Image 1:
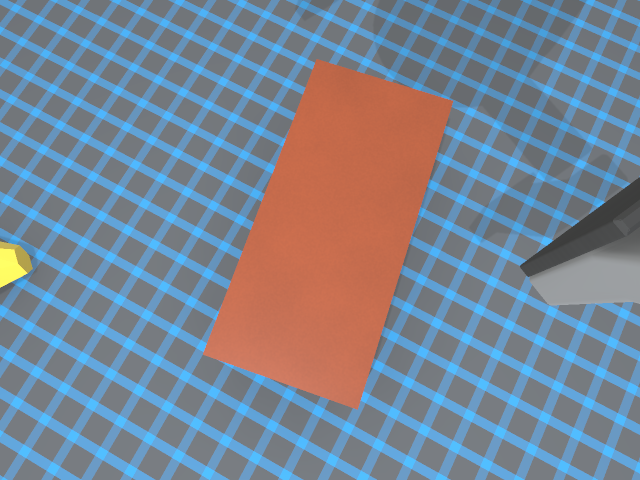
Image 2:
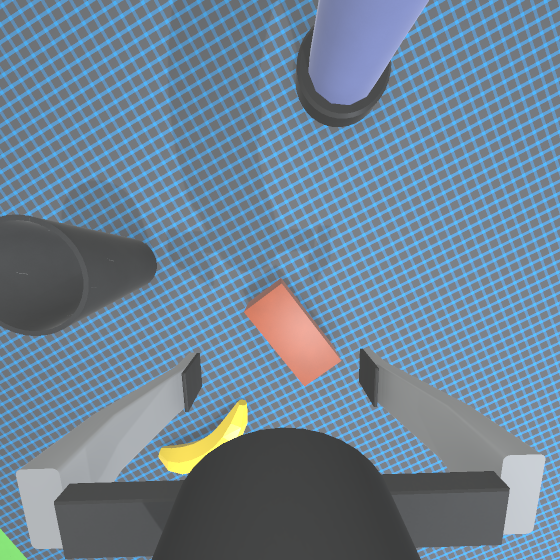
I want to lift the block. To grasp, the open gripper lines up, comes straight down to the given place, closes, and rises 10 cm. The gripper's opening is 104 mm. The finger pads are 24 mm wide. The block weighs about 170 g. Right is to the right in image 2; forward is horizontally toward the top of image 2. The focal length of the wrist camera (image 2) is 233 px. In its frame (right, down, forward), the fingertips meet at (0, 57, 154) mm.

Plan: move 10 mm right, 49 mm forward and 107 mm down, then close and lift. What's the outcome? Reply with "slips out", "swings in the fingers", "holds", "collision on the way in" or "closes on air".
slips out
